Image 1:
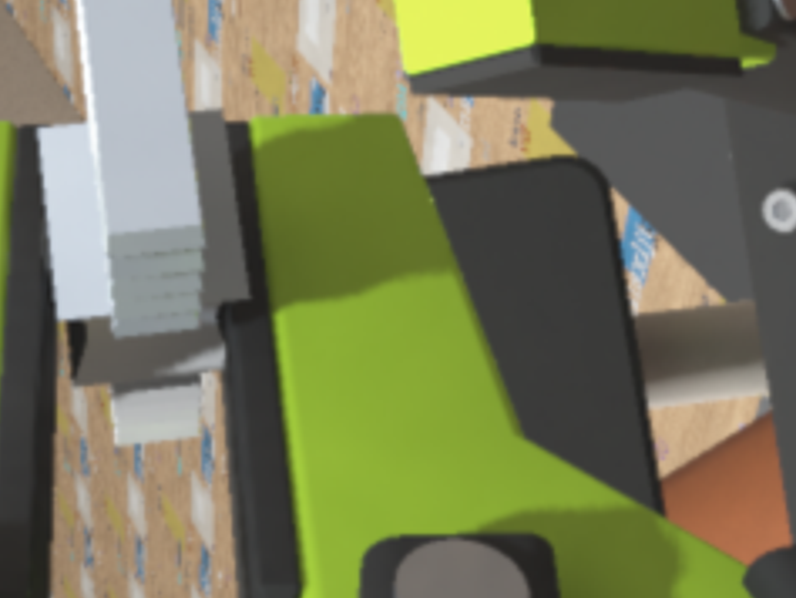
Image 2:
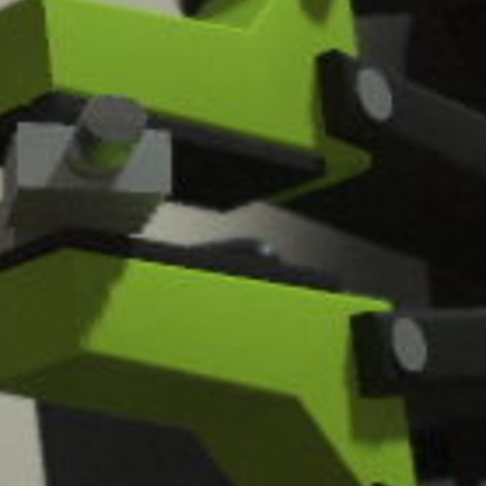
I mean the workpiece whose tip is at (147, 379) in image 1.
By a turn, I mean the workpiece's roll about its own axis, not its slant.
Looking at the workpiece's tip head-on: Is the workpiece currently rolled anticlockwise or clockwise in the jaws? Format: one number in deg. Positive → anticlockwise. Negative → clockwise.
-5.3
